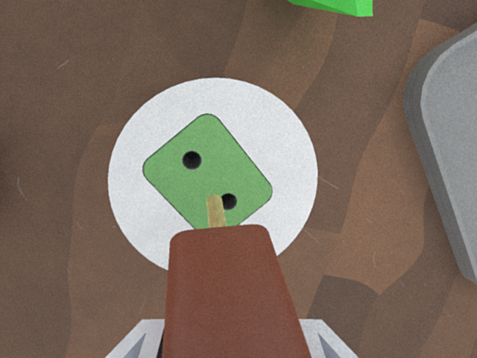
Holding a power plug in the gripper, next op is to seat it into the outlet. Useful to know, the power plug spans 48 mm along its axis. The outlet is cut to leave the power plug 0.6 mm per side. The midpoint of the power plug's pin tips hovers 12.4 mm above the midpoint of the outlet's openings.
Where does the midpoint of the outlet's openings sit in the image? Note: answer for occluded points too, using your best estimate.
[210, 181]
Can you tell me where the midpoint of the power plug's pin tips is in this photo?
[214, 224]
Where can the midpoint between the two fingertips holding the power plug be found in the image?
[231, 336]
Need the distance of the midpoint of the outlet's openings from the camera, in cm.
9.2 cm
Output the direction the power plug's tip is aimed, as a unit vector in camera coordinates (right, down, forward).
[-0.14, -0.54, 0.83]
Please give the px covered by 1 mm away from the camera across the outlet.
2.9
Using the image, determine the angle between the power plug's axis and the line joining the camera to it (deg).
44.2
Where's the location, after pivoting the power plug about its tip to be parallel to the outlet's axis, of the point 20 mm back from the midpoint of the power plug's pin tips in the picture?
[221, 262]
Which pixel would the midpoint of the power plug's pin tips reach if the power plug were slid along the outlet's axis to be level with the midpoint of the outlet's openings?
[211, 208]
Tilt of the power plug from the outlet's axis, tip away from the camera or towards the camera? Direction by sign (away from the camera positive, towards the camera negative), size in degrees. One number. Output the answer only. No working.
-18.0
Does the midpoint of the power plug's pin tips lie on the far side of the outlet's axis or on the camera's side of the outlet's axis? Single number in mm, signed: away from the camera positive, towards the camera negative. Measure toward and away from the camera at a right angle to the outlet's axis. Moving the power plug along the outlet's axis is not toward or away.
9.6
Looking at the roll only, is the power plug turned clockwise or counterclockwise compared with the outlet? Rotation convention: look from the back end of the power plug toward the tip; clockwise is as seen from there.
clockwise
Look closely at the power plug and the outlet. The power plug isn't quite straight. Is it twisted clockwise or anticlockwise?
clockwise
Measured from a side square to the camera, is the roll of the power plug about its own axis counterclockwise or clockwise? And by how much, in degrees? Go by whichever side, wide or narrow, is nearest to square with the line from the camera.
3.7° clockwise
